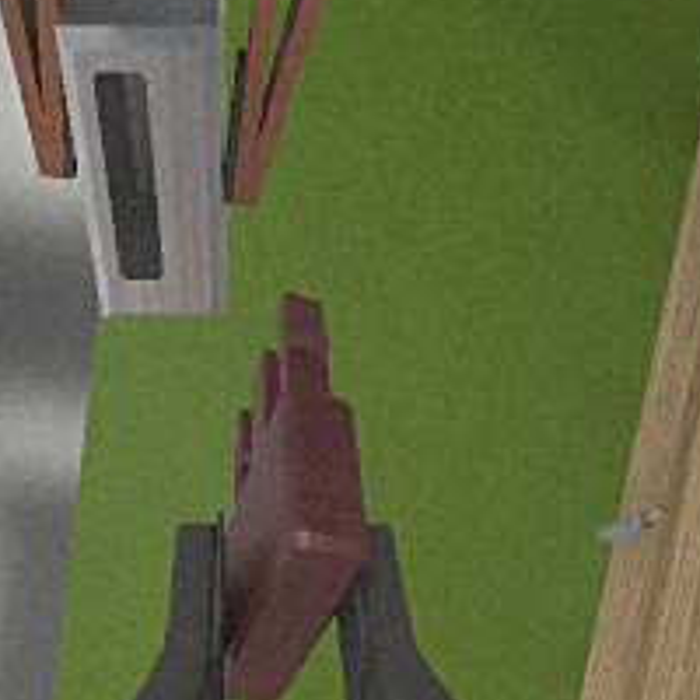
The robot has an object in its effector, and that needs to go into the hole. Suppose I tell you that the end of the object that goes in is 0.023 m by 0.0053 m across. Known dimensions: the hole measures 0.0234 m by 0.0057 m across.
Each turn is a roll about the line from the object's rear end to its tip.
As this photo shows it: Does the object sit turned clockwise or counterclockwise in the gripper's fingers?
Clockwise

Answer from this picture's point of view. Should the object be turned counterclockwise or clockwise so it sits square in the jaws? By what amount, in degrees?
Counterclockwise, 18°

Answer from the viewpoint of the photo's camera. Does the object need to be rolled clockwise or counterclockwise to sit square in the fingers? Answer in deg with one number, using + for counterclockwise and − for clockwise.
18

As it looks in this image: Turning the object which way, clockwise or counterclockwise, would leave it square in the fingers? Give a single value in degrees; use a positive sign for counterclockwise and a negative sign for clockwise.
18
